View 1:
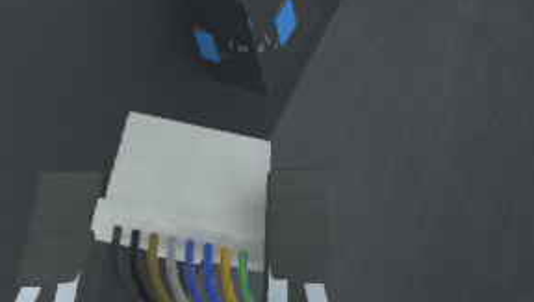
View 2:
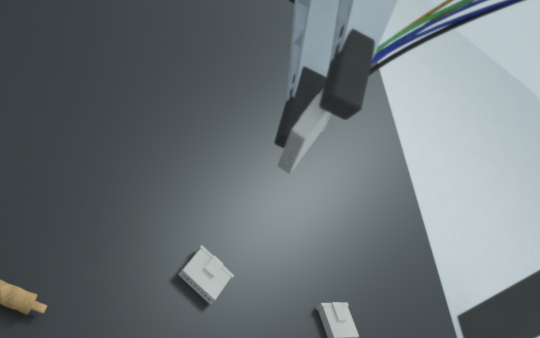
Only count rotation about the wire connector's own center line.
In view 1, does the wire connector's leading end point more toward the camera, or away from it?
away
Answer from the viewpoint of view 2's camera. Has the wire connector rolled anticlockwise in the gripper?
yes
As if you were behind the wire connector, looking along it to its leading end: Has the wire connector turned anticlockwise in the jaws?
no
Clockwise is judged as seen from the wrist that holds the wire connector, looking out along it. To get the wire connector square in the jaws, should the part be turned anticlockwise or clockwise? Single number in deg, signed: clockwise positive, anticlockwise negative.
-16
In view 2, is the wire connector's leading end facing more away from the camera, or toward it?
toward
